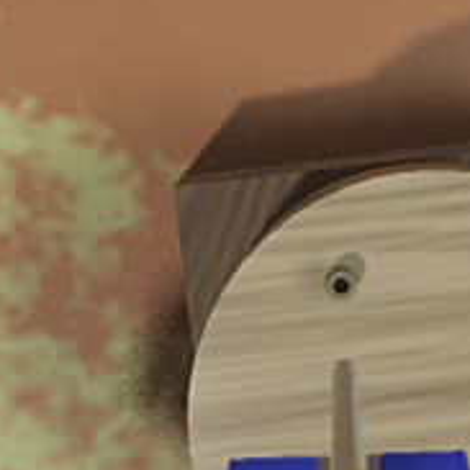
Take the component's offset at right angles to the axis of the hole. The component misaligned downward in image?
Yes
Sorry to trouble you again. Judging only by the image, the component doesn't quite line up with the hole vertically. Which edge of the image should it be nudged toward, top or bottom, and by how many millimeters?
Top, 3.3 mm
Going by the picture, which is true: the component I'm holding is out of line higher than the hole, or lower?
lower
